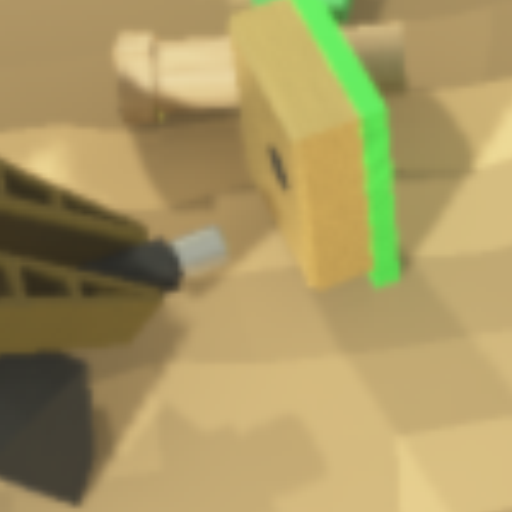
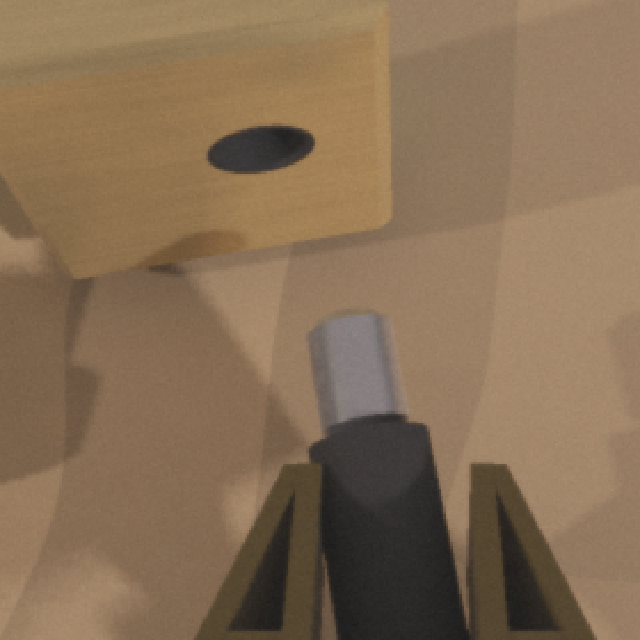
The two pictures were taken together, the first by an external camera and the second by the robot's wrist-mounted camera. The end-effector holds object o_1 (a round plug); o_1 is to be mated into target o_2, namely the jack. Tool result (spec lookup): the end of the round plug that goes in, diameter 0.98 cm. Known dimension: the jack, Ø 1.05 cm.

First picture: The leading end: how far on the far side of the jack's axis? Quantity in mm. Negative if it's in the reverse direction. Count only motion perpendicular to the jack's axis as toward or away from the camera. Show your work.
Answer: The first picture: leading end at (225, 242), jack at (278, 167)
The second picture: leading end at (346, 317), jack at (261, 149)
Let g be the gap along the axis, d the offset away from the first picture's camera, and s the offset downward in the first picture
s ≈ 12.2 mm
In the first picture it looks 17.5 mm out along the axis: 0.98 g + 0.18 d = 17.5
In the second picture it looks 6.7 mm across the axis (right is positive): -0.6 d + 0.8 s = 6.7
Solving: g = 16.9 mm, d = 5.1 mm
Answer: 5.1
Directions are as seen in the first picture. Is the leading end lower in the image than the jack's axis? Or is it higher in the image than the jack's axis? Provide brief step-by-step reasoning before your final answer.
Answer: Leading end at (225, 242), jack at (278, 167)
Gap along the axis ≈ 16.9 mm
Pushed straight in, it lands at (292, 217)
Its miss has a component of 51.8 px down in the image
Scale that way ≈ 4.24 px/mm
Offset = 51.8 / 4.24 = 12.2 mm
Answer: lower
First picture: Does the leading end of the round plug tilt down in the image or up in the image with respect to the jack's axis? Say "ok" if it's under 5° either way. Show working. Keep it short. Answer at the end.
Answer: Leading end at (225, 242)
20 mm back along its center line: (146, 272)
If it were straight, that would be at (146, 271)
The difference has a component of 0.5 px down in the image
At about 4.29 px/mm, that's 0.5 / 4.29 = 0.1 mm
Its tail end leans asin(0.1 / 20) = 0° that way
Answer: ok
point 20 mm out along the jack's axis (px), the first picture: (198, 196)
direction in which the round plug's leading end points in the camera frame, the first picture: [0.91, -0.33, 0.25]
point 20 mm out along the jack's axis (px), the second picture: (287, 322)
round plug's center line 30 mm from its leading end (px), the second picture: (395, 592)
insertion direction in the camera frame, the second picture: [-0.18, -0.88, 0.44]
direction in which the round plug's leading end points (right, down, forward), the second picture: [-0.18, -0.88, 0.44]
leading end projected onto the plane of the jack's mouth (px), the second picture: (323, 181)
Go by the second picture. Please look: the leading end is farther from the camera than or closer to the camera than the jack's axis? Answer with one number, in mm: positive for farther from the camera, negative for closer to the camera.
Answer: 11.6
